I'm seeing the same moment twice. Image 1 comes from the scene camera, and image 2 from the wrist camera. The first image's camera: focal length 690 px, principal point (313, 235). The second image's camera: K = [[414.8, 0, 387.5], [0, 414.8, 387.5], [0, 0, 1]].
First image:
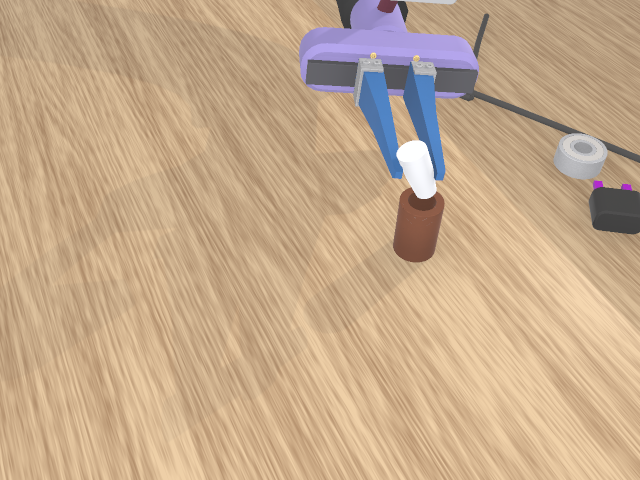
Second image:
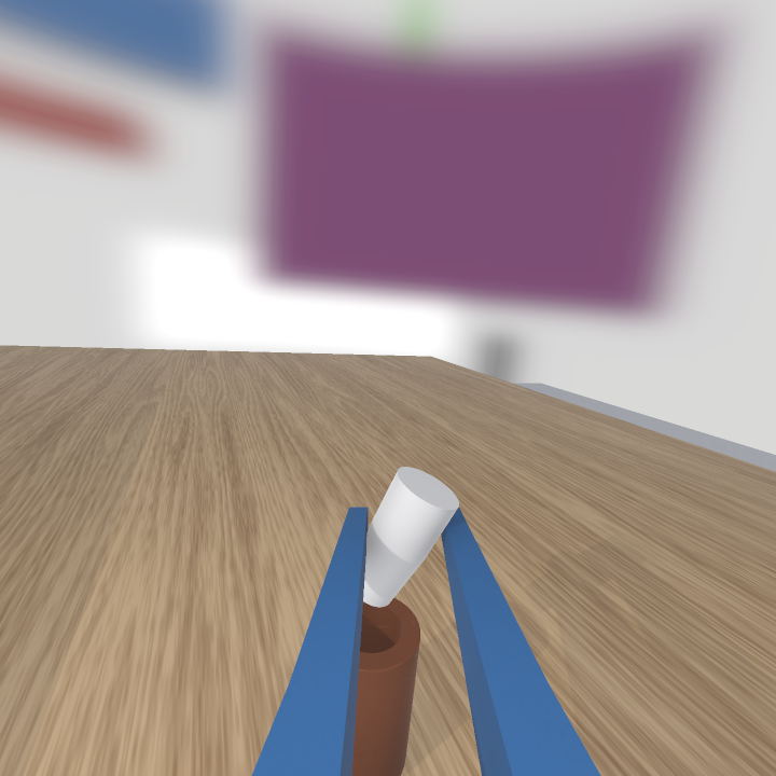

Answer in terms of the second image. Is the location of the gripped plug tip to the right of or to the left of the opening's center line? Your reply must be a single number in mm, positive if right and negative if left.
-1

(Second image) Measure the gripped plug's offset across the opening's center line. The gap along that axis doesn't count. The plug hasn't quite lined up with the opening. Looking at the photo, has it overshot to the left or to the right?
It has overshot to the left.

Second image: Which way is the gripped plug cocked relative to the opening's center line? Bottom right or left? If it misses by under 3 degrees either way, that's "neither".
left

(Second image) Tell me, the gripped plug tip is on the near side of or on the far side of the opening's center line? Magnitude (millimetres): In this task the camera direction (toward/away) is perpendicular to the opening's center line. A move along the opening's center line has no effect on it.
far side, 3 mm
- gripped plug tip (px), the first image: (426, 191)
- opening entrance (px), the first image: (422, 200)
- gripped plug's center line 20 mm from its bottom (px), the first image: (418, 170)
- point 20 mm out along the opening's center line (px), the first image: (426, 179)
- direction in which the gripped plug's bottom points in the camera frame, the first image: [0.36, 0.64, 0.68]
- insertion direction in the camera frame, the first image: [-0.02, 0.69, 0.72]
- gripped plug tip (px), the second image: (370, 587)
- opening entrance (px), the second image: (370, 626)
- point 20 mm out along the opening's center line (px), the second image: (375, 569)
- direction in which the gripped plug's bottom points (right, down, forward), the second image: [-0.45, 0.87, 0.21]
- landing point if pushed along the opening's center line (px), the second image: (367, 619)
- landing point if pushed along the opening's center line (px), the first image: (423, 203)
